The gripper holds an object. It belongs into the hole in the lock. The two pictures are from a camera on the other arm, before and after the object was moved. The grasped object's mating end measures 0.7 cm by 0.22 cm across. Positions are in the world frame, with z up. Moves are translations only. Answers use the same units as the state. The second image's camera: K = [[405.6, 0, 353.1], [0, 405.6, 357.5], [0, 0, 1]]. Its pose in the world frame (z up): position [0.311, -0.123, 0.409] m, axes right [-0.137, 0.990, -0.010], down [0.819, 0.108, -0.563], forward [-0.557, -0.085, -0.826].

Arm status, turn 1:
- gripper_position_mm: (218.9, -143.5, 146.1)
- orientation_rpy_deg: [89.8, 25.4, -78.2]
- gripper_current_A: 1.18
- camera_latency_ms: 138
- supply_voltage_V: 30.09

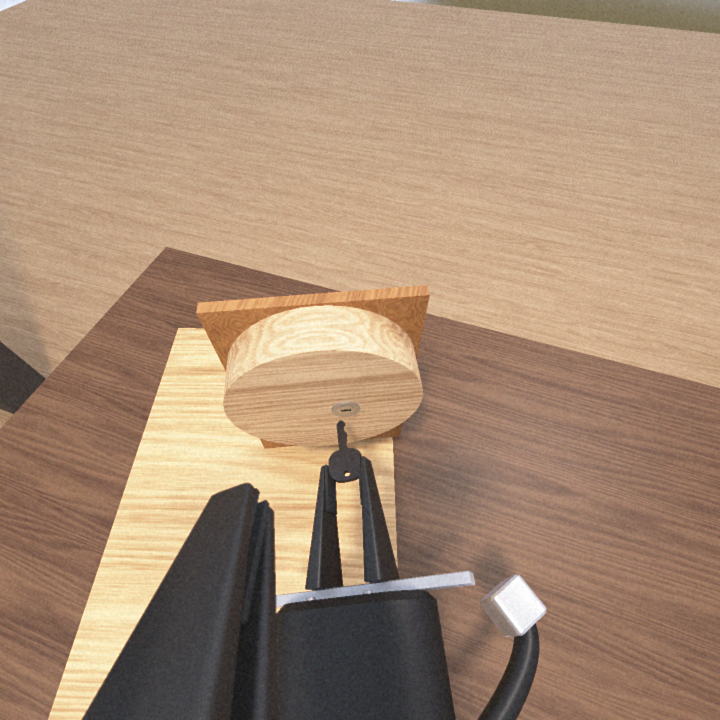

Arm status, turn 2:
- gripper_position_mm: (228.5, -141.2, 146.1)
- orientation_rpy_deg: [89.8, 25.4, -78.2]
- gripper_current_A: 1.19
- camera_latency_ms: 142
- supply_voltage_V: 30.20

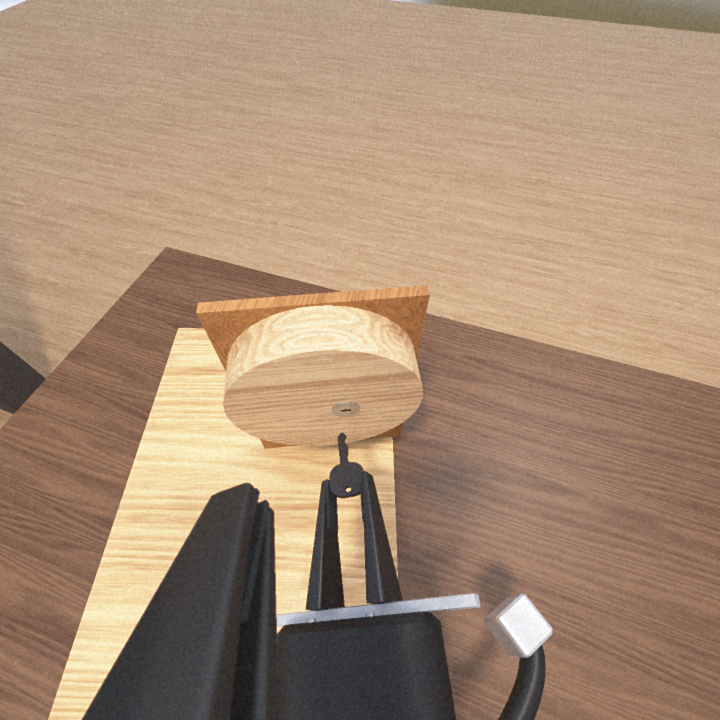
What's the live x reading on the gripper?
228.5
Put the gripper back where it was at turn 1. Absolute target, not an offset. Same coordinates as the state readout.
(218.9, -143.5, 146.1)
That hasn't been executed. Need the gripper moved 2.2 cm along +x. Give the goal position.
(250.5, -141.2, 146.1)
